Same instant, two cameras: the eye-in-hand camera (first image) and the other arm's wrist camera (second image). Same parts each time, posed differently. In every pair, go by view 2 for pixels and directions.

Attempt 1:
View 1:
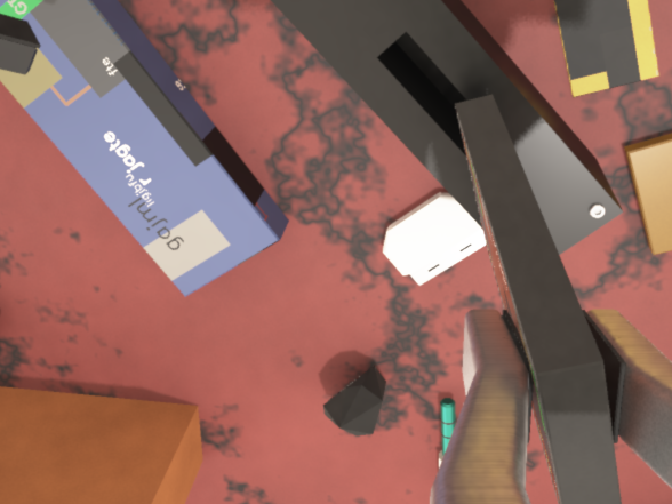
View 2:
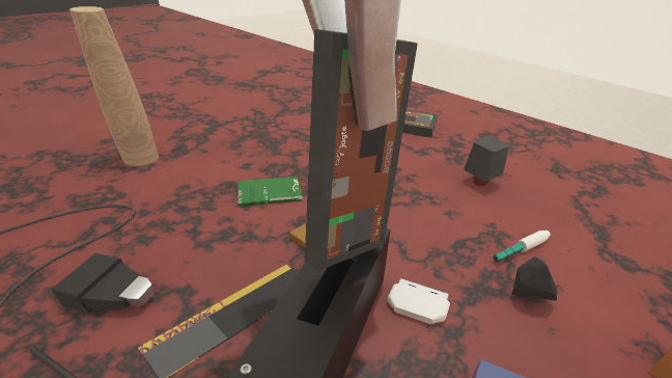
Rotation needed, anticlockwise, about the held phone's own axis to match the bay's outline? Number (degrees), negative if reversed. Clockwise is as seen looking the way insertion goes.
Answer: +28
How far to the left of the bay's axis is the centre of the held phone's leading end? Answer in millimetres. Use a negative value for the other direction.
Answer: -9.7
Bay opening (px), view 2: (327, 286)
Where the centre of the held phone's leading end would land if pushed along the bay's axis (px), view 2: (346, 261)

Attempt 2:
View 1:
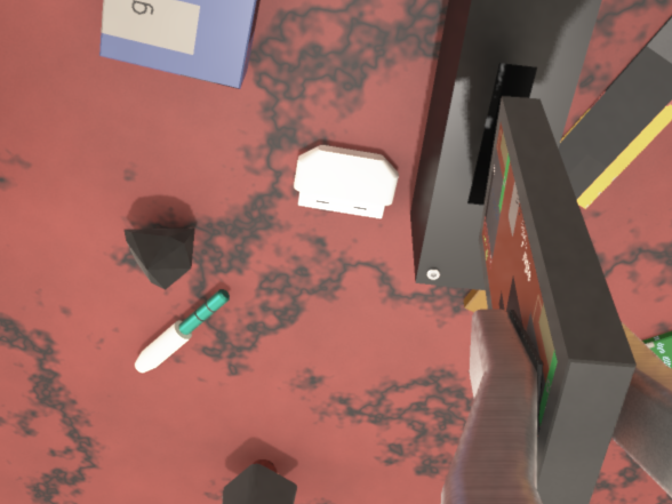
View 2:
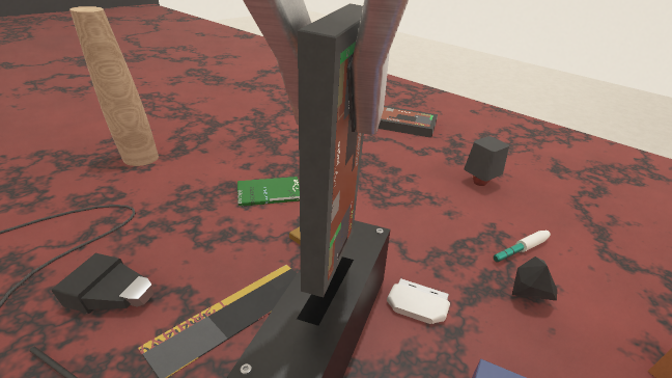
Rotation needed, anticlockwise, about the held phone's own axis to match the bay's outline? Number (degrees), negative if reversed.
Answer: -4
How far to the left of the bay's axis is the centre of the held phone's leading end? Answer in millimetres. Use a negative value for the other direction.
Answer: -0.9
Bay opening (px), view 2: (327, 286)
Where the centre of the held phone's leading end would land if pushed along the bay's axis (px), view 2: (329, 283)

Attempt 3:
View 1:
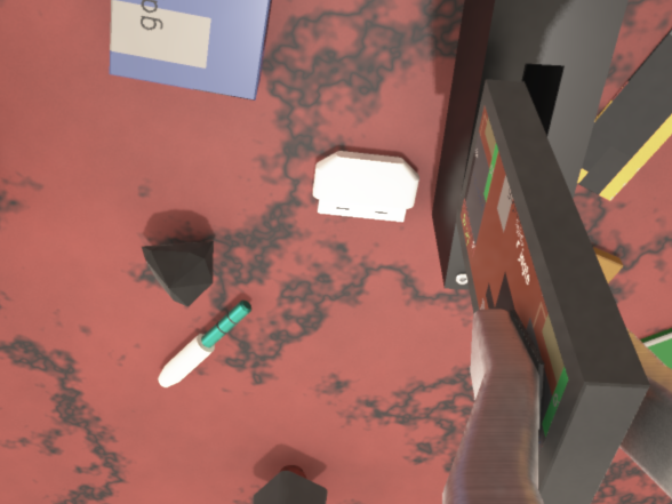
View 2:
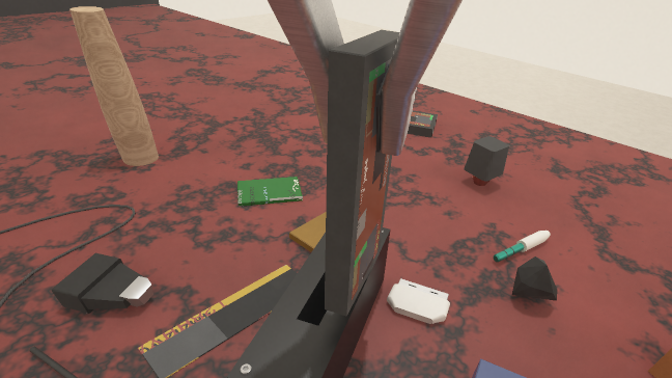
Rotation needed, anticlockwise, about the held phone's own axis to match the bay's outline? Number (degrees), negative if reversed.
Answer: +1
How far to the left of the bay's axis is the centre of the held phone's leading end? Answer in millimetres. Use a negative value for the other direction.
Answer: -13.3
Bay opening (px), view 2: (327, 286)
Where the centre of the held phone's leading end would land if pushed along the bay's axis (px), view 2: (353, 295)

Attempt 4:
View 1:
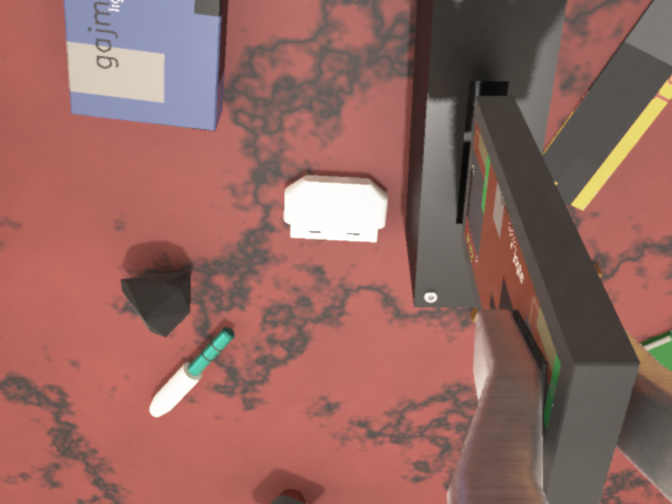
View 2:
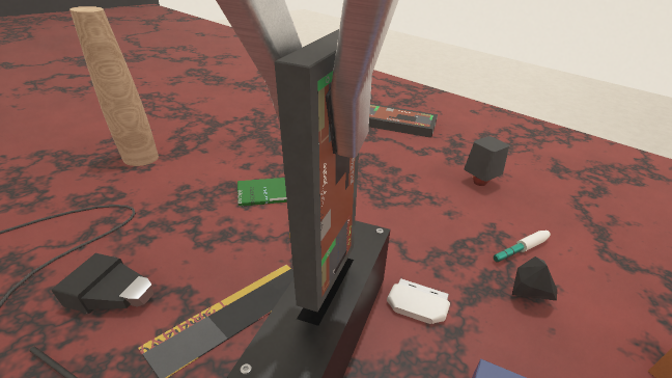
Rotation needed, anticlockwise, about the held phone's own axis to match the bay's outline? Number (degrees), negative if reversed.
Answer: 0
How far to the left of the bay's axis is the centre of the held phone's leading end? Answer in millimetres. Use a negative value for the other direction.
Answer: 0.0
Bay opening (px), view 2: (327, 286)
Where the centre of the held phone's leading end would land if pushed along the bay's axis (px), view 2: (327, 286)
